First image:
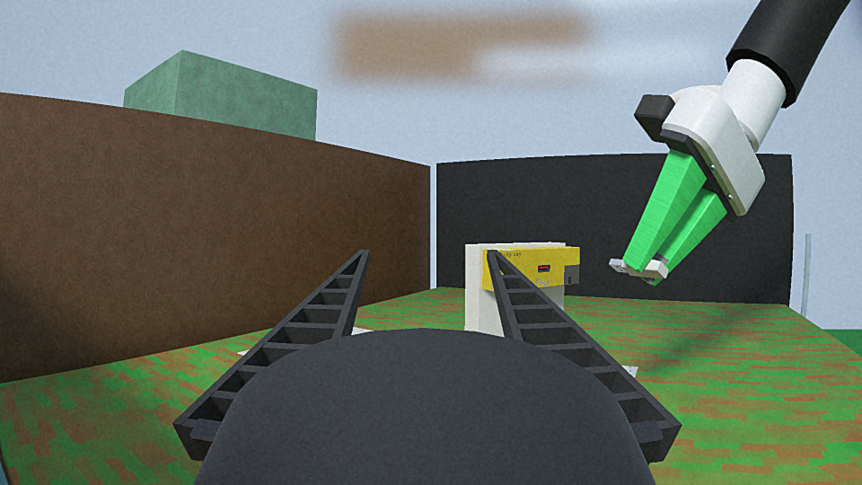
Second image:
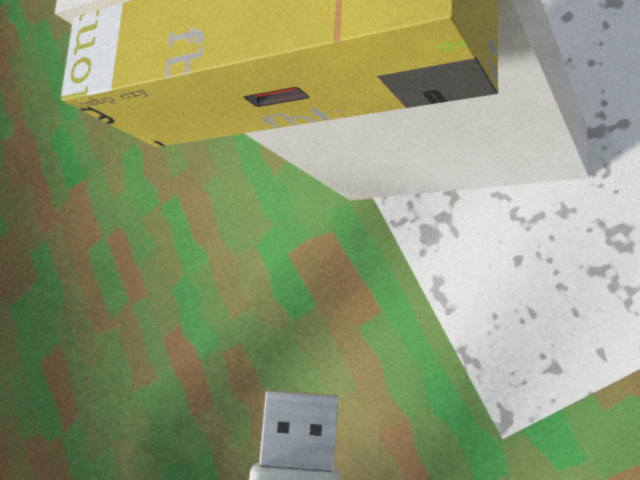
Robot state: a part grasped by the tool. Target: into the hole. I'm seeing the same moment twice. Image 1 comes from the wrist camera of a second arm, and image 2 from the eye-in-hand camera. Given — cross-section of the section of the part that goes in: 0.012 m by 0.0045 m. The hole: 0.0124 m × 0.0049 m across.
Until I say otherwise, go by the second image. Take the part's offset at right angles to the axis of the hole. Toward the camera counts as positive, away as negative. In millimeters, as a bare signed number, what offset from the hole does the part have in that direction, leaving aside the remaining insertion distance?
12.6
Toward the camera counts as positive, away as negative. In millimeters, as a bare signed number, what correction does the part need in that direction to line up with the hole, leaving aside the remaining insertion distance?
-12.6
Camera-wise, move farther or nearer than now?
Farther
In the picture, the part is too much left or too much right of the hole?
Too much right
